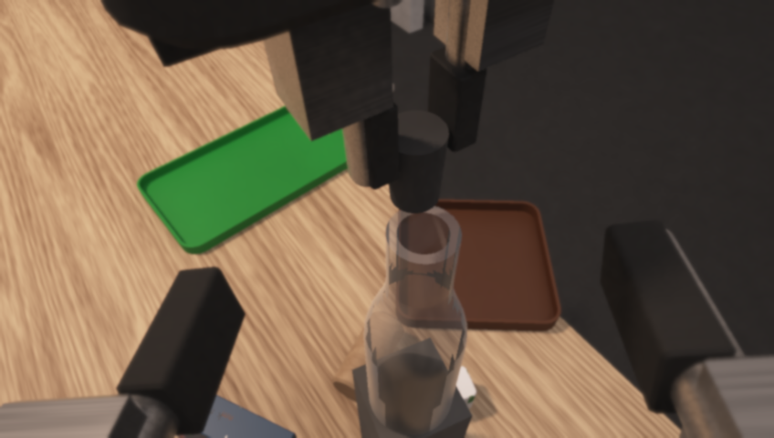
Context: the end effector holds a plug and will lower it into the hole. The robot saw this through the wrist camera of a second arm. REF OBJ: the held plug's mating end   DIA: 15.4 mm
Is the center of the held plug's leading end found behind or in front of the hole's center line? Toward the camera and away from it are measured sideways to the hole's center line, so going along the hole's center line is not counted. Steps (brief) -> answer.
Tip at [414, 194], hole at [423, 232]
Gap along the axis ≈ 12.4 mm
Pushed straight in, it lands at [413, 221]
Its miss has a component of 10.2 px away from the viewer
Scale that way ≈ 2.55 px/mm
Offset = 10.2 / 2.55 = 4.0 mm
Answer: behind
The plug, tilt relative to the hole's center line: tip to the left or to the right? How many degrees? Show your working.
Tip at [414, 194]
20 mm back along its center line: [415, 142]
If it were straight, that would be at [417, 140]
The difference has a component of 1.7 px to the left
At about 3.93 px/mm, that's 1.7 / 3.93 = 0.4 mm
Its top leans asin(0.4 / 20) = 1° that way, so its tip points to the right
Answer: 1 degree right
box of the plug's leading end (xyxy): [389, 175, 439, 213]
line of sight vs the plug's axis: 41 degrees
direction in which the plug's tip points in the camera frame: [0.03, 0.61, 0.79]
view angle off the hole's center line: 39 degrees
